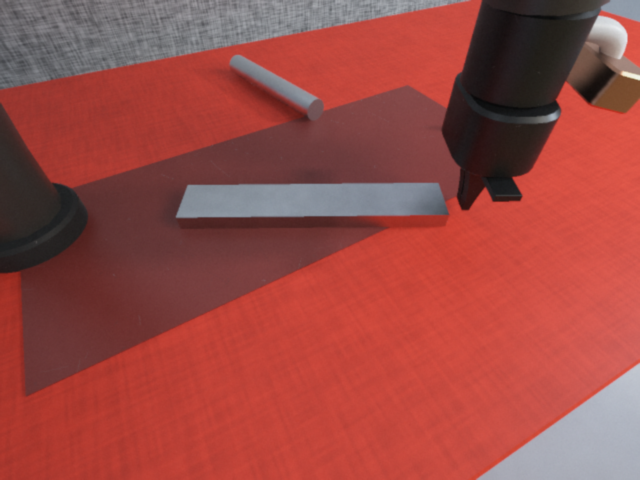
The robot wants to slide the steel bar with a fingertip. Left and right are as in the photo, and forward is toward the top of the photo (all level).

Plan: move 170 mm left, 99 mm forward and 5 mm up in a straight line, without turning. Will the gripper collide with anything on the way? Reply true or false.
true
